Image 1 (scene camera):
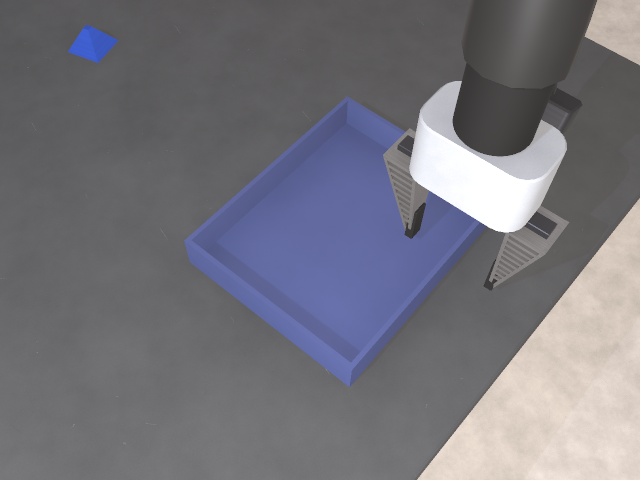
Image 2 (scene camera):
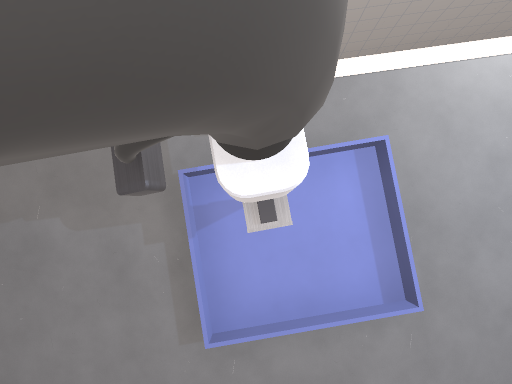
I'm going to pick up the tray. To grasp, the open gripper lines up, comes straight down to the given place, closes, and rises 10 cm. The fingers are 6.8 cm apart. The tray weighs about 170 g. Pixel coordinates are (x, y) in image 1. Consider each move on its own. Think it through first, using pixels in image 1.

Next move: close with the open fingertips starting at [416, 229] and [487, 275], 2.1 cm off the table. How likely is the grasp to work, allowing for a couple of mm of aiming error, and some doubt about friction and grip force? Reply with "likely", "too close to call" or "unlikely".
Way in: clear.
The fingers overlap it by 1.1 cm from their tips.
Width at the pads: 0.3 cm
Once gripped, the pads press on it head-on.
Weight: about 170 g
Center of mass: [347, 232], 8.7 cm horizontally from the middle of where it's gripped
The pads can hold that.
Answer: likely

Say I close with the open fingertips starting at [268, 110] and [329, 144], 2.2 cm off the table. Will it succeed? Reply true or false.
Way in: clear.
The fingers overlap it by 1.0 cm from their tips.
Width at the pads: 0.3 cm
Once gripped, the pads press on it head-on.
Weight: about 170 g
Center of mass: [347, 232], 9.8 cm horizontally from the middle of where it's gripped
The pads can hold that.
Answer: true

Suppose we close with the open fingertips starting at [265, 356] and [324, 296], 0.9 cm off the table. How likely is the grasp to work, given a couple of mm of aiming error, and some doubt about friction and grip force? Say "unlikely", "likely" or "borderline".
Way in: clear.
The fingers overlap it by 2.3 cm from their tips.
Width at the pads: 0.3 cm
Once gripped, the pads press on it head-on.
Weight: about 170 g
Center of mass: [347, 232], 10.3 cm horizontally from the middle of where it's gripped
The pads can hold that.
Answer: likely

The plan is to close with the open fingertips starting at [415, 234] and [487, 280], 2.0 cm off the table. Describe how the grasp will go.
Way in: clear.
The fingers overlap it by 1.3 cm from their tips.
Width at the pads: 0.3 cm
Once gripped, the pads press on it head-on.
Weight: about 170 g
Center of mass: [347, 232], 8.6 cm horizontally from the middle of where it's gripped
The pads can hold that.
Answer: It's held firmly, and lifts cleanly.

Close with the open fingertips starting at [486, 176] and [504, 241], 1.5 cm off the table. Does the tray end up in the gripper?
Way in: clear.
The fingers overlap it by 1.7 cm from their tips.
They meet a corner or a slope.
That's too steep for friction to hold.
Answer: No

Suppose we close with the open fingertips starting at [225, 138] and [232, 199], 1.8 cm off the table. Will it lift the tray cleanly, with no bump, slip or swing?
Way in: a finger hits the tray at [236, 194].
Answer: No.
